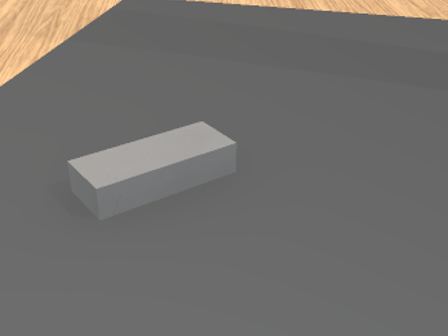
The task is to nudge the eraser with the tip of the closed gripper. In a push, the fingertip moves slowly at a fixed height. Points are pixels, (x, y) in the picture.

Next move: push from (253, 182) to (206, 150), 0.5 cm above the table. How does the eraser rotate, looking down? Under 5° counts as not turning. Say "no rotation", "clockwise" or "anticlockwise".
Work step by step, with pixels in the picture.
In the picture, it goes mostly left.
The center of mass is at (155, 166).
The push's line passes above the center of mass.
Pushing left, above the center of mass, turns it counterclockwise.
Answer: anticlockwise
